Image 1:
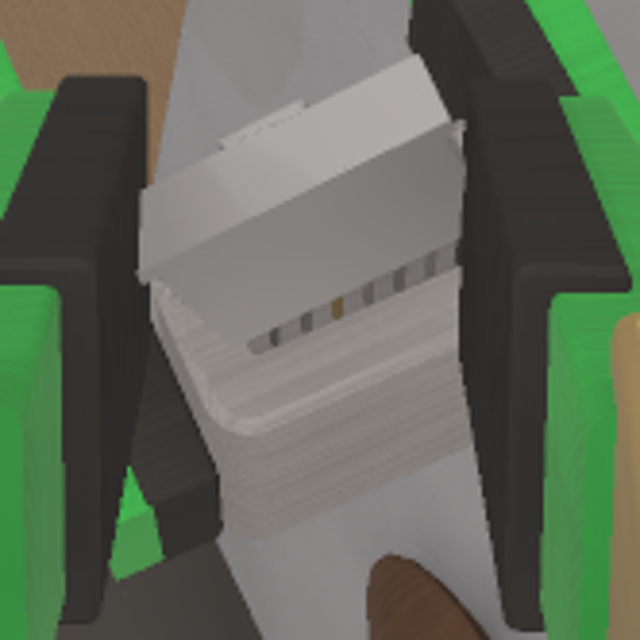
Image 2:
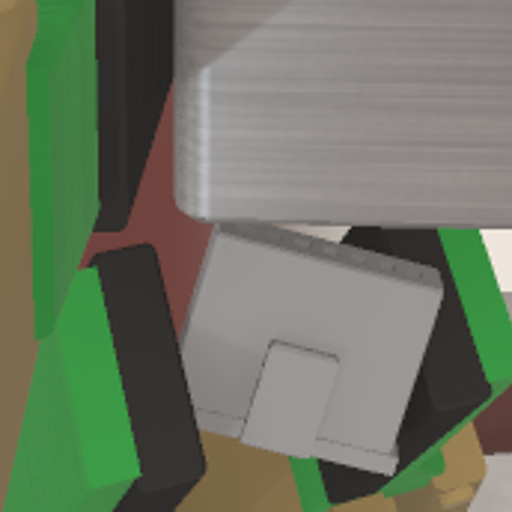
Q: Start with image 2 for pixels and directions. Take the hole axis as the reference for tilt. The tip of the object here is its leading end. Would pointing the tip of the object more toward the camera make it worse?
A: No
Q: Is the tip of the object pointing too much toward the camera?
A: No
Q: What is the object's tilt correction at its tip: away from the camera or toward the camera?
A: The tip needs 5.3° toward the camera.
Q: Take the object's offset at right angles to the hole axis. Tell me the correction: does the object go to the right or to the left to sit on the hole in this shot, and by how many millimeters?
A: To the right, 2 millimeters
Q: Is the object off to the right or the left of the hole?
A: It's off to the left.
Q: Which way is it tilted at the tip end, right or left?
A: right
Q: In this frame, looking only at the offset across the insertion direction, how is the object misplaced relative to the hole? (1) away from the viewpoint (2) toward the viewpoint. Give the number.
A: 1
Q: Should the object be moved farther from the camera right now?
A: No
